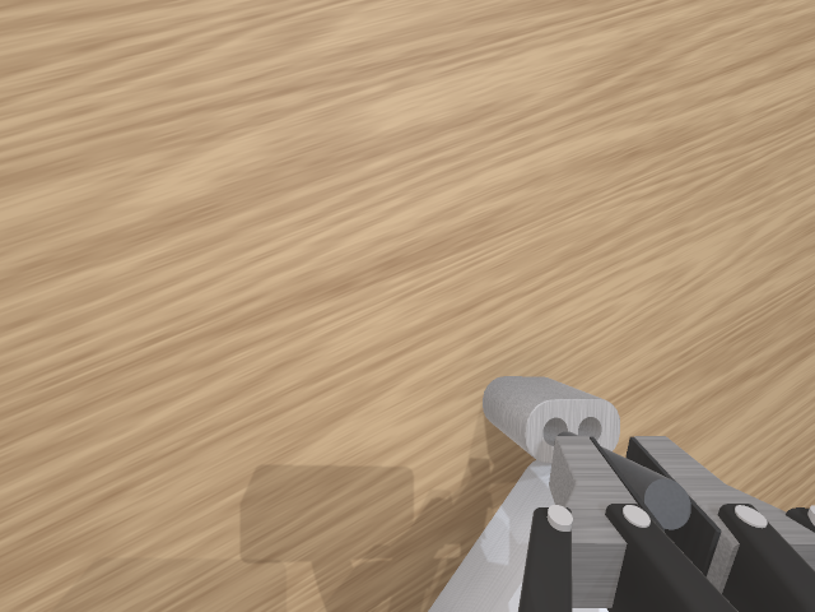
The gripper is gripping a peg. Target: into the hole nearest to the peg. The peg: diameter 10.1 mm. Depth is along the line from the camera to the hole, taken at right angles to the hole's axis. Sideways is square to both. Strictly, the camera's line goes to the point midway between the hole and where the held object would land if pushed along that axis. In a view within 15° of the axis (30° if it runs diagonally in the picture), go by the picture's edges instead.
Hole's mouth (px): (555, 431)
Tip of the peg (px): (567, 446)
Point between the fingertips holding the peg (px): (606, 462)
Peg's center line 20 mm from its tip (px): (599, 464)
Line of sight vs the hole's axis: 41 deg
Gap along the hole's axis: 0.011 m
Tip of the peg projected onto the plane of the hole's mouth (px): (547, 433)
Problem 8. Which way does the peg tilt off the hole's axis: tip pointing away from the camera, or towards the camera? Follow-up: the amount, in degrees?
17 deg away
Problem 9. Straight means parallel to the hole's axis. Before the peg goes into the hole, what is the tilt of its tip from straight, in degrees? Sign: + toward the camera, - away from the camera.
-17°
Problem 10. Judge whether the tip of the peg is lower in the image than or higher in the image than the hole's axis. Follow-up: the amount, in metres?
0.002 m lower
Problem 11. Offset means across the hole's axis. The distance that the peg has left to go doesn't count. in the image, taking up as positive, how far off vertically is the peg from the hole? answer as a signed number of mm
-2 mm
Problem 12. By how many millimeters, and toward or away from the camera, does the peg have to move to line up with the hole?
3 mm away from the camera.
